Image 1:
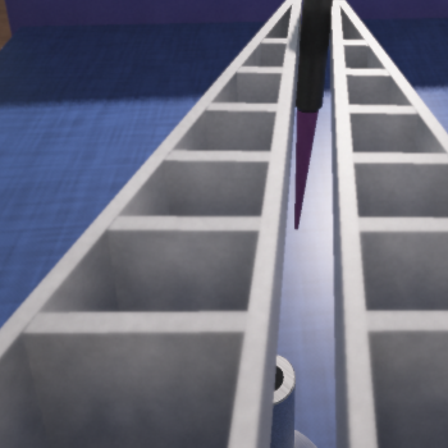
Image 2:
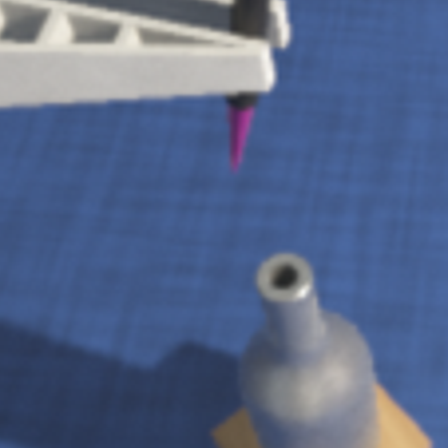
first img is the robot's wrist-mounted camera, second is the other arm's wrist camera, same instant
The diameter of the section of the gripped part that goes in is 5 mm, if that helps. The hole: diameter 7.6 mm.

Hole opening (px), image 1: [269, 378]
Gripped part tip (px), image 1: [296, 228]
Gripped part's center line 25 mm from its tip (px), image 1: [306, 127]
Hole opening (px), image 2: [283, 276]
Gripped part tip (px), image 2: [233, 171]
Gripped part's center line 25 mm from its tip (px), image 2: [240, 110]
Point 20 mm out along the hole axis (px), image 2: [274, 235]
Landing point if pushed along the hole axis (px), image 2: [267, 297]
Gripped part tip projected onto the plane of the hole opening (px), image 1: [293, 386]
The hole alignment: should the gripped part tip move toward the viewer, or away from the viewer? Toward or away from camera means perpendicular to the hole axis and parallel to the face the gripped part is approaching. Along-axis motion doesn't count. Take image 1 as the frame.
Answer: Away
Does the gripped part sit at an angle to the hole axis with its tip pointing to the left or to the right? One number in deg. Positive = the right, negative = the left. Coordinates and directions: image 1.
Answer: -4
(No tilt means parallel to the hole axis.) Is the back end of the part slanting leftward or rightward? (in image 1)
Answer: It slants rightward.
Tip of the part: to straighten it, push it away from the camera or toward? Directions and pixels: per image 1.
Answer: Away
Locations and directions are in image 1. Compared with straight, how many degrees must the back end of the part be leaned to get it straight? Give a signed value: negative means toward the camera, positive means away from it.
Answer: -13°
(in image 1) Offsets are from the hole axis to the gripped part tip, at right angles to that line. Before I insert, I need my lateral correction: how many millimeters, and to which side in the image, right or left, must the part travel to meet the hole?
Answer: 6.4 mm, left
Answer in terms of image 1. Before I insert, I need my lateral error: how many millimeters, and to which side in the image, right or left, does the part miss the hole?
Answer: 6.4 mm, right
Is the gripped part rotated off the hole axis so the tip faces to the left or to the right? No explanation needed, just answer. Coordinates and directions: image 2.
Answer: Left
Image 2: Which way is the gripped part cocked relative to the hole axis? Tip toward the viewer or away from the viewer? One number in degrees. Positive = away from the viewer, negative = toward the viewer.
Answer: 9
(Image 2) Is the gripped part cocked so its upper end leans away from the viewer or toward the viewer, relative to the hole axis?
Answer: Toward
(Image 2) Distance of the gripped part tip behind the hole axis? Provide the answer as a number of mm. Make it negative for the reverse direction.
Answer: -4.7
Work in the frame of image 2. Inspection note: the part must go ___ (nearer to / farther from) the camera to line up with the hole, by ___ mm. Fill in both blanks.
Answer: Farther from, 4.7 mm
